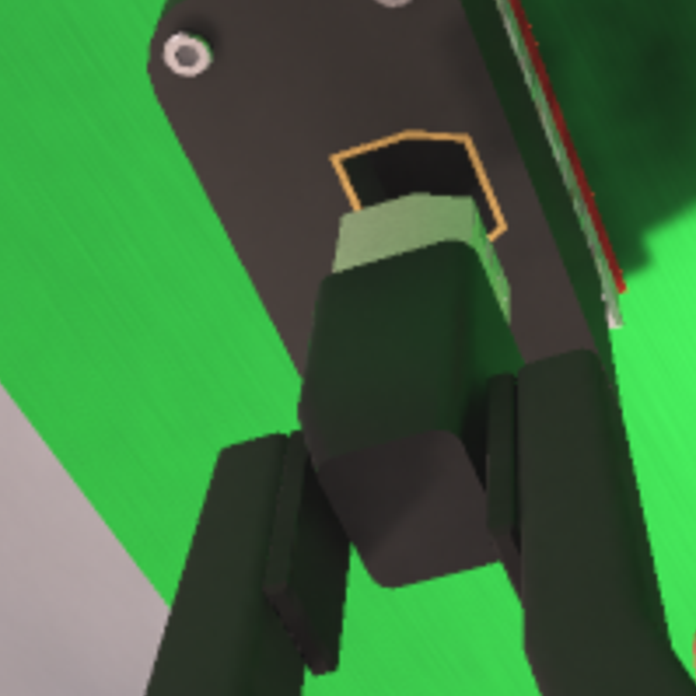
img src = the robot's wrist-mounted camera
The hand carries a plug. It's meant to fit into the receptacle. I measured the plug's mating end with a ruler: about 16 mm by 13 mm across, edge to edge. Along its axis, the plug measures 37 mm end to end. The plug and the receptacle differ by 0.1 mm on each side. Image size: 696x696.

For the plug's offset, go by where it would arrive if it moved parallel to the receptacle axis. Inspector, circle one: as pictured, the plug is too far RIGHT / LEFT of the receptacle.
Right

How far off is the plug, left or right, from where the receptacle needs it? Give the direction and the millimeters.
0.8 mm right

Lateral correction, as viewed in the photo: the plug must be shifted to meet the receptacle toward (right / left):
Left

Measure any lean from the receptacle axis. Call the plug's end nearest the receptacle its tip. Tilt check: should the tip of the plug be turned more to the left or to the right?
left

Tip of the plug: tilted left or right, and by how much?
Right by 2°

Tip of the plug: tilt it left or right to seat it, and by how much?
Left by 2°
